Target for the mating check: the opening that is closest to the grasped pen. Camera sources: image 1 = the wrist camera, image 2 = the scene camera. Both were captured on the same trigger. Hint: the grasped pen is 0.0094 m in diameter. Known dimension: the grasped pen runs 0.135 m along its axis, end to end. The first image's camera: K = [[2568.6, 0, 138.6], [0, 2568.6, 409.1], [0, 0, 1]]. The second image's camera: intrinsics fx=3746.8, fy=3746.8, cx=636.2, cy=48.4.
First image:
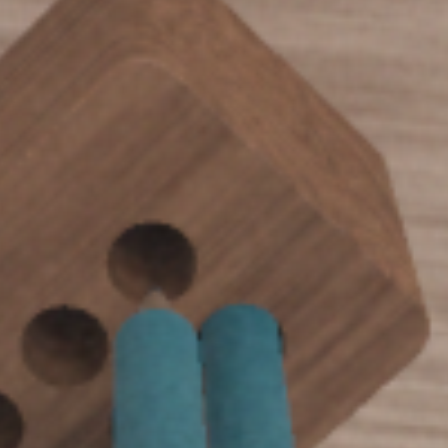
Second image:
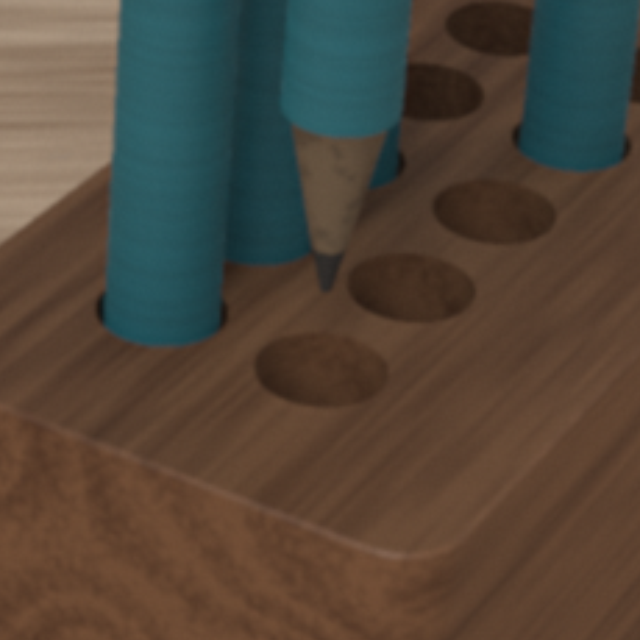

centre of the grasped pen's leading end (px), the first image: [154, 289]
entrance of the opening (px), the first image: [151, 264]
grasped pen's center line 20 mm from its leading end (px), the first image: [157, 360]
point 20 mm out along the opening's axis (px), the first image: [154, 332]
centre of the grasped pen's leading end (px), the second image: [325, 289]
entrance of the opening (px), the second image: [321, 369]
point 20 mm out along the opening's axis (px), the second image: [339, 154]
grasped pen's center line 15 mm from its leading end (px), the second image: [339, 125]
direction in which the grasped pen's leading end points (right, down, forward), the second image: [-0.11, 0.87, 0.48]
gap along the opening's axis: 7.7 mm
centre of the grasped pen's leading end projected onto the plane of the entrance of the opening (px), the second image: [319, 370]
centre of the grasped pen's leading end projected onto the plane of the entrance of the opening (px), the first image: [153, 263]

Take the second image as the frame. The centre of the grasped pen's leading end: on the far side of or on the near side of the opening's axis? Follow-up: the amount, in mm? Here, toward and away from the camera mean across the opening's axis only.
0.2 mm to the near side

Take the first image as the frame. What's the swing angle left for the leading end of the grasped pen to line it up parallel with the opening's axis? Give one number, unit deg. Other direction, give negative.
0
